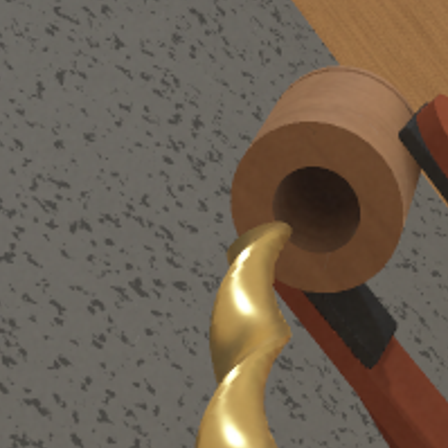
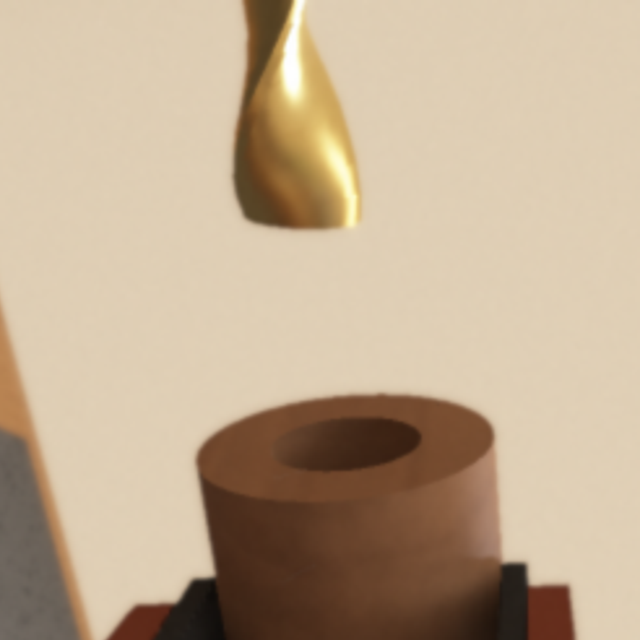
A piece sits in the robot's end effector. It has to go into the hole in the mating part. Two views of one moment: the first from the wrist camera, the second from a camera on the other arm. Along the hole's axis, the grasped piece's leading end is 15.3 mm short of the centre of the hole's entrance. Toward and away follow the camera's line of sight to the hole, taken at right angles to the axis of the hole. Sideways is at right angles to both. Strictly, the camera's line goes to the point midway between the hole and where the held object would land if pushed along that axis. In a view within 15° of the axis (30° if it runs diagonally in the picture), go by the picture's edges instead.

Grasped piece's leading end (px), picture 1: (258,243)
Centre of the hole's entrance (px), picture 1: (316,210)
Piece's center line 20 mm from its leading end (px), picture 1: (249,344)
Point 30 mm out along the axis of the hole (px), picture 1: (267,316)
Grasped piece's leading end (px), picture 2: (301,217)
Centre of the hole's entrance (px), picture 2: (345,443)
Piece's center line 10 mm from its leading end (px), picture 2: (282,71)
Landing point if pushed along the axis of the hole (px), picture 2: (327,425)
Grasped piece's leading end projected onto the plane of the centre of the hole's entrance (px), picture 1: (284,194)
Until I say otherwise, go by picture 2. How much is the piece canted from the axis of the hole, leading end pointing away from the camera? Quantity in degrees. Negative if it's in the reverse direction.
11.9
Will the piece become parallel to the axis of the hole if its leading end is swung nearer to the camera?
Yes
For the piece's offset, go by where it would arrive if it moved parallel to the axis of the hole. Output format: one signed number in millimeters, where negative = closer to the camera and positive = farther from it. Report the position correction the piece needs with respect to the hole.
-4
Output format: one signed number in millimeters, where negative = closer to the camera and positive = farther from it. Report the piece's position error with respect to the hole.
4
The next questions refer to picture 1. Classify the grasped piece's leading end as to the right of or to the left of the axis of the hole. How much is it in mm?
4 mm left
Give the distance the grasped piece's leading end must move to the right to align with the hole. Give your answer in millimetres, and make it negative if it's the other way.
4
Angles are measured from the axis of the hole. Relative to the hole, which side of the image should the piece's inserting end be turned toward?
Right
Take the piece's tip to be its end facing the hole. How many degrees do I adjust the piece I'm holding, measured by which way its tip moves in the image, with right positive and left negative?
11.5°
